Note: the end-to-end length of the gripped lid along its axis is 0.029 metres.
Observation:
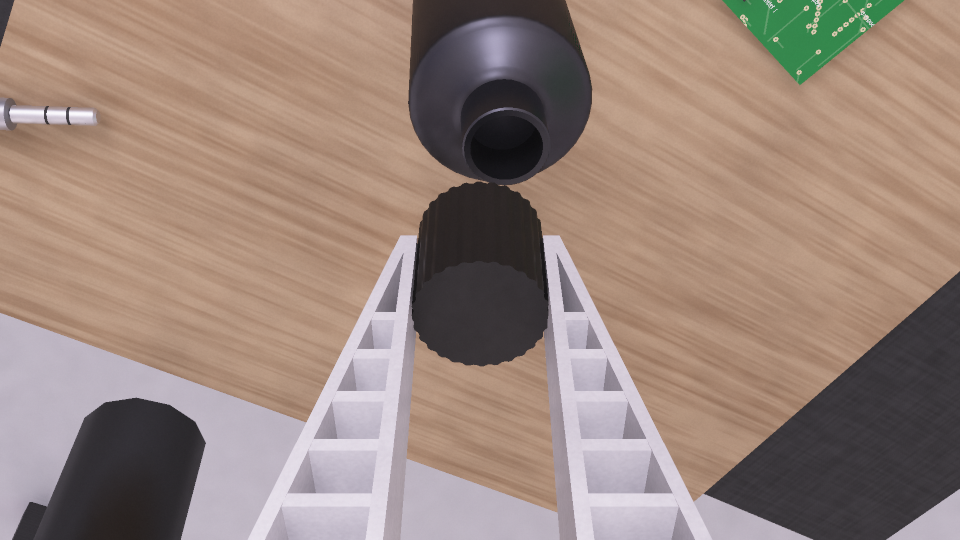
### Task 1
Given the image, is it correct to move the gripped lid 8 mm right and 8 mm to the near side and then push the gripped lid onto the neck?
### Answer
Not yet. Tilt the gripped lid's tail end 2° right, pivoting on its leading end. Then make that move, and push it straight on.
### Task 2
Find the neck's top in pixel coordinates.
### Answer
[506, 148]
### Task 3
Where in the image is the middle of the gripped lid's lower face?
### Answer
[480, 233]
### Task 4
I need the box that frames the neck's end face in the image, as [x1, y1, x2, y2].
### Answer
[464, 110, 549, 184]
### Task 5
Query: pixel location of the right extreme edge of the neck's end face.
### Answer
[549, 143]
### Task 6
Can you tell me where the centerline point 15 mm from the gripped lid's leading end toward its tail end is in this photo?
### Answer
[480, 274]
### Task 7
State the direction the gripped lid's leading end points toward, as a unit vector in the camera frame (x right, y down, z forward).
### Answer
[0.00, -0.61, 0.79]
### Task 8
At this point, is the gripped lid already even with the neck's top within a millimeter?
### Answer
No
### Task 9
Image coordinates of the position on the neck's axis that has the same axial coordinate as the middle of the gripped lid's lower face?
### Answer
[513, 198]
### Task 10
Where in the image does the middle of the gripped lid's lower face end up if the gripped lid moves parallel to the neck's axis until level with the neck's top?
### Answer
[476, 181]
